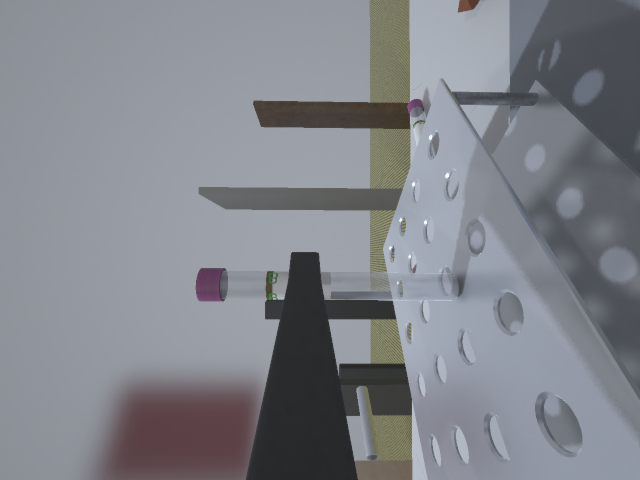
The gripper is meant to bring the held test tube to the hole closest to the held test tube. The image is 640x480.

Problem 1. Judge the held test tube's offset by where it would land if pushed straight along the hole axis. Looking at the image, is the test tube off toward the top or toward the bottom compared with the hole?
It's off toward the bottom of the image.
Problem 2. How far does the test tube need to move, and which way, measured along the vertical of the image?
2.5 mm toward the top
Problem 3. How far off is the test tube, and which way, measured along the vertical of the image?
2.5 mm toward the bottom
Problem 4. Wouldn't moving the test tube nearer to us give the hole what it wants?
No
